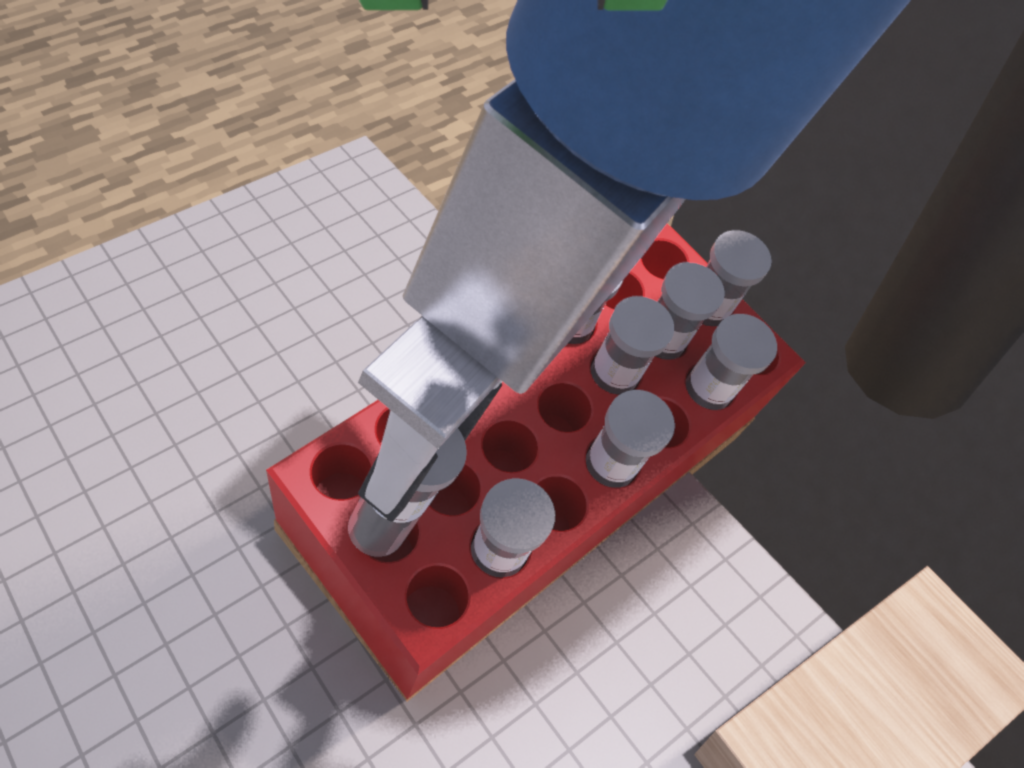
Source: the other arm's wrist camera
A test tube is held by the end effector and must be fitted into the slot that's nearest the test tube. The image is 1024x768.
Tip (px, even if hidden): (376, 529)
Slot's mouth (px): (388, 531)
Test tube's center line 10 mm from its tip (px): (382, 519)
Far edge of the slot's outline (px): (392, 503)
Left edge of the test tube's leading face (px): (350, 525)
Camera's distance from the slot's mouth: 34.2 cm
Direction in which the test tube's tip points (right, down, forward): [-0.34, 0.49, 0.80]
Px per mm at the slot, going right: 2.7
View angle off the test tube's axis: 24.2 deg
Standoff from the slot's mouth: 6 mm
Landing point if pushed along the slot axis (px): (375, 535)
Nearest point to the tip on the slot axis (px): (389, 526)
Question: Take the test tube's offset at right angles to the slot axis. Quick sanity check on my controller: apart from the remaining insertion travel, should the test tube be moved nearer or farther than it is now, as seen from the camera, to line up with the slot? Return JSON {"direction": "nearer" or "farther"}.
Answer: {"direction": "farther"}
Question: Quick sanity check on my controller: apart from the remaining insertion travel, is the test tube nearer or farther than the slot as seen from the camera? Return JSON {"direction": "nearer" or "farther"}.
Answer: {"direction": "nearer"}
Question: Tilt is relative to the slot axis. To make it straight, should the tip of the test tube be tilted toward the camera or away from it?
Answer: The tip should be tilted 4.1° away from the camera.
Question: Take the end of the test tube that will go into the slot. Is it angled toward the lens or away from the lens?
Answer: Toward the lens
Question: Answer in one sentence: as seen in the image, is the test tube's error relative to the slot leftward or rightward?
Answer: Its error is leftward.
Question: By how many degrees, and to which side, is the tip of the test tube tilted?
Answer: 10.2° to the left
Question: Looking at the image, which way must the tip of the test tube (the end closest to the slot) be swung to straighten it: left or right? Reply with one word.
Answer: right
